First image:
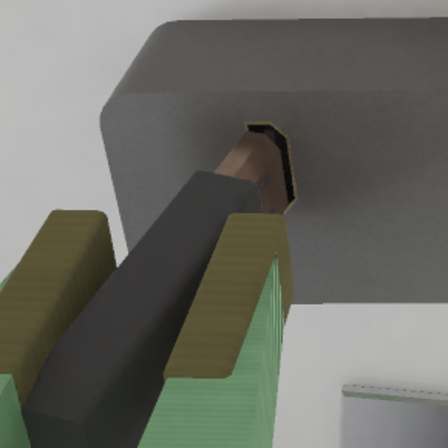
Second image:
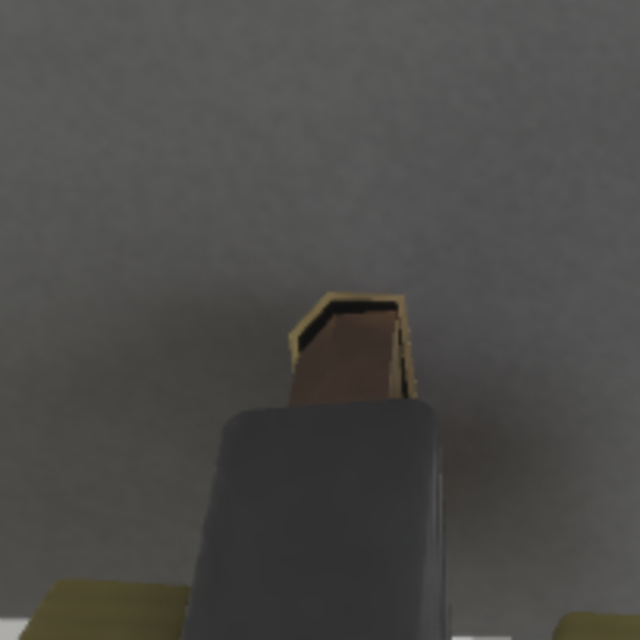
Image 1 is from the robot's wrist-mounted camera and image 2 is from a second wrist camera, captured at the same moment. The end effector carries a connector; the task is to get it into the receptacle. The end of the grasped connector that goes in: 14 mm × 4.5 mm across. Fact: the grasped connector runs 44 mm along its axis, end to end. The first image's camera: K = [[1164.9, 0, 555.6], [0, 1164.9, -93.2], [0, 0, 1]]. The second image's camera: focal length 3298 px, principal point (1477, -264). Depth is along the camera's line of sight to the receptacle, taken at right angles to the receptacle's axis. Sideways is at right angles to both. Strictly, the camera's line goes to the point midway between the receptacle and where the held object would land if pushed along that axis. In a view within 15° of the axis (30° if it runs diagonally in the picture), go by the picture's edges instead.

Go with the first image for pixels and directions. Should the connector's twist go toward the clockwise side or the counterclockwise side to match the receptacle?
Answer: counterclockwise

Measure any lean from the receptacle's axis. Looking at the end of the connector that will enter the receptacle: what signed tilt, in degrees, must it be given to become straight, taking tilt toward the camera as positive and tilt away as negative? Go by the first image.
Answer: -10°

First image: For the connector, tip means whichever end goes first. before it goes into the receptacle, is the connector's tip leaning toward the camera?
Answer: yes

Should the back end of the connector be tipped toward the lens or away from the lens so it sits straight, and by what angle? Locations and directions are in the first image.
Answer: Toward the lens, 10°

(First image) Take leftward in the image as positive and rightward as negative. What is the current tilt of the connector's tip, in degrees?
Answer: -12°

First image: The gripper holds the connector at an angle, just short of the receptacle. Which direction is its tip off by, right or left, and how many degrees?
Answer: Right, 12 degrees

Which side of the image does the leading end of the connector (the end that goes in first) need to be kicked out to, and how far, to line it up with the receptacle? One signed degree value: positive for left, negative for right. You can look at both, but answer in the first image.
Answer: 12°
